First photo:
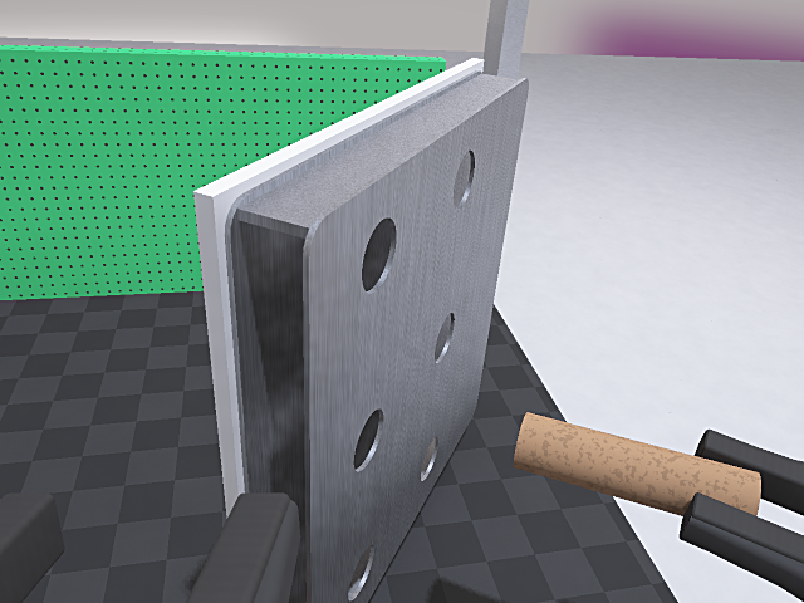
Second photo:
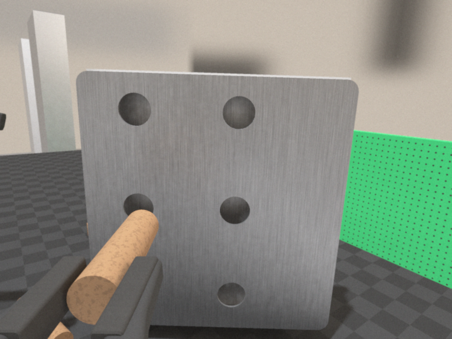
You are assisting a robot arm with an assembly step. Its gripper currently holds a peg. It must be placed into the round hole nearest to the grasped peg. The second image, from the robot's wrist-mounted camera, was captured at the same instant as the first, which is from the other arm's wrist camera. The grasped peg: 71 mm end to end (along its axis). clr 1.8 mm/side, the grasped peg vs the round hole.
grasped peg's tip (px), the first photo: (520, 439)
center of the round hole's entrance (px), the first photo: (369, 439)
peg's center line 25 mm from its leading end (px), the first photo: (596, 460)
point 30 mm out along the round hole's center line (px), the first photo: (450, 470)
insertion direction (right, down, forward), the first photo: [-0.91, -0.27, 0.32]
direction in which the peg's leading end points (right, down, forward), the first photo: [-0.93, -0.20, 0.32]
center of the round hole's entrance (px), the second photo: (138, 207)
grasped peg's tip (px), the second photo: (142, 225)
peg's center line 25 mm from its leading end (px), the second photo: (130, 243)
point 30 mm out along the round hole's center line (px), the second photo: (125, 224)
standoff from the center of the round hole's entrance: 48.2 mm
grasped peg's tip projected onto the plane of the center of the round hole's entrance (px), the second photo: (160, 197)
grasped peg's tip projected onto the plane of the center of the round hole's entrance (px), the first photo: (391, 394)
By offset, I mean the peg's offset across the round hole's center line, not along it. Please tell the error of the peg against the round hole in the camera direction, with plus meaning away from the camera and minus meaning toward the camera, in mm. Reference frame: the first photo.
+6.1 mm
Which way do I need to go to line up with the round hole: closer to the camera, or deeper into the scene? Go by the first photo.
Closer to the camera.
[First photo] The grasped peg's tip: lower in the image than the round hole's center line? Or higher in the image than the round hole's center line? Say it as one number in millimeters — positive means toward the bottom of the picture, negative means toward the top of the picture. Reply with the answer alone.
-17.4
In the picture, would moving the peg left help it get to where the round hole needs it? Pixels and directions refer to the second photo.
Yes
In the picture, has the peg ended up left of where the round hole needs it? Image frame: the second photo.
No
